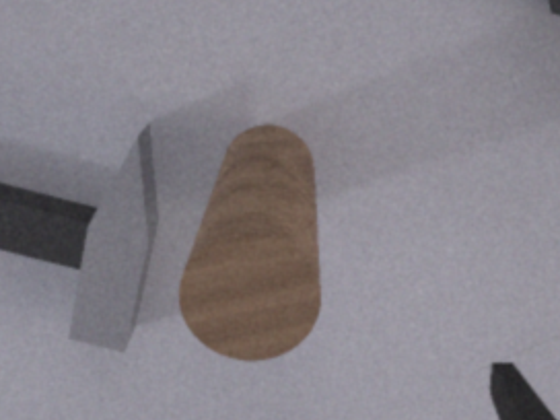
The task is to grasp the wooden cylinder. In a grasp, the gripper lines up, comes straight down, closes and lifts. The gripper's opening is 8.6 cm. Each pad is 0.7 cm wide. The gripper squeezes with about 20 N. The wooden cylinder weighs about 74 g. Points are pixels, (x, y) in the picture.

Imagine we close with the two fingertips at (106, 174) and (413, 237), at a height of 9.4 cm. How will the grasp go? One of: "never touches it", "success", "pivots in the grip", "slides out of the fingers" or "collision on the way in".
slides out of the fingers
